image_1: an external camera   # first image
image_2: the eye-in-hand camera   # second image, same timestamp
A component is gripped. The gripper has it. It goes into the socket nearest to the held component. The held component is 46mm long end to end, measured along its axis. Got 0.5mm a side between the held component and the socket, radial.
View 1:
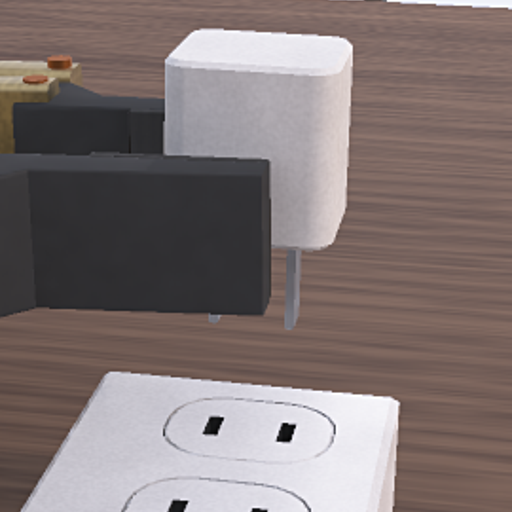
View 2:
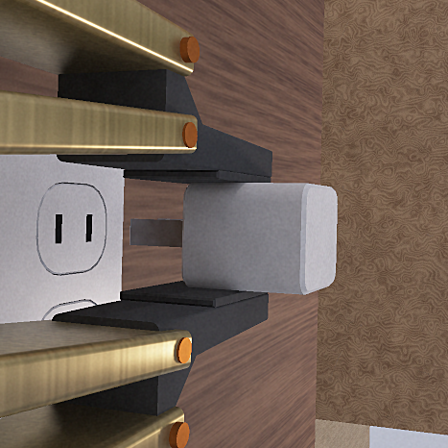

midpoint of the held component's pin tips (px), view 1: [254, 319]
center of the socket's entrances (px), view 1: [249, 429]
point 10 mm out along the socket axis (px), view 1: [251, 376]
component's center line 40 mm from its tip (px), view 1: [260, 87]
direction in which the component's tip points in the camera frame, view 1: [-0.02, 0.93, 0.36]
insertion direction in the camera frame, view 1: [-0.02, 0.93, 0.37]
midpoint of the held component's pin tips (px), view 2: [144, 231]
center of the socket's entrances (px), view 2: [74, 228]
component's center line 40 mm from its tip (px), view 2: [296, 236]
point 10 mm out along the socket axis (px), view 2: [107, 229]
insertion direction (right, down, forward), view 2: [-0.95, -0.03, 0.30]
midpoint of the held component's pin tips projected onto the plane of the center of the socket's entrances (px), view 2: [75, 228]
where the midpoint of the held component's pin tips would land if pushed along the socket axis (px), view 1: [251, 429]
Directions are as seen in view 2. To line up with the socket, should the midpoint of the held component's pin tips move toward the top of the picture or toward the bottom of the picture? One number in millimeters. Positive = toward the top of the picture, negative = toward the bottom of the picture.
0.0
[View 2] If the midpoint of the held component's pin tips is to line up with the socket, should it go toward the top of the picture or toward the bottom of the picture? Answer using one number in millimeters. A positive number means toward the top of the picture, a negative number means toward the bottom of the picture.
0.0
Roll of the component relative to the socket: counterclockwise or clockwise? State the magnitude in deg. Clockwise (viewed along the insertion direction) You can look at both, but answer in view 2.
0°
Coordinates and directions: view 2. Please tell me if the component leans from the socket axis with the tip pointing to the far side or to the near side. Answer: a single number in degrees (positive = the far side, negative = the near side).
0
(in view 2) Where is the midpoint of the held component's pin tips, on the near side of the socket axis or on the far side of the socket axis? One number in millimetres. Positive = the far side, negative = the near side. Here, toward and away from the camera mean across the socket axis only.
+0.3
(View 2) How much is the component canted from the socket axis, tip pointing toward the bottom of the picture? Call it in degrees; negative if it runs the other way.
0
